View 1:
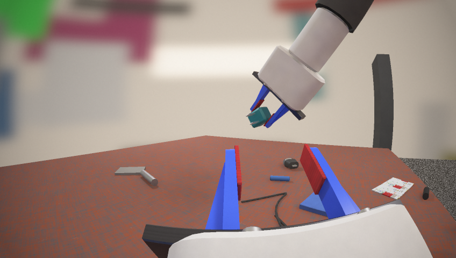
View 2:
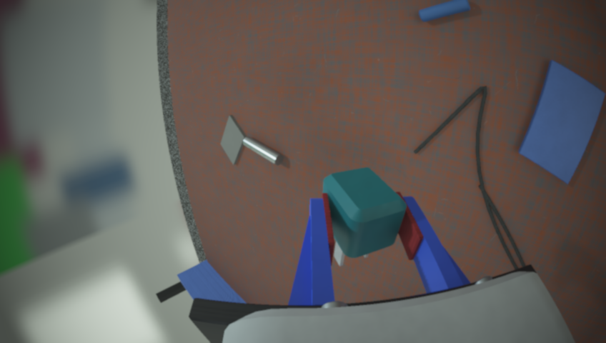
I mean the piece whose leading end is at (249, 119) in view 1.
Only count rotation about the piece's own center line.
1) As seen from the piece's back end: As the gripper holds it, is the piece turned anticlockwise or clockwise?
Anticlockwise

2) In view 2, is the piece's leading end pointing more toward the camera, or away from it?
Away
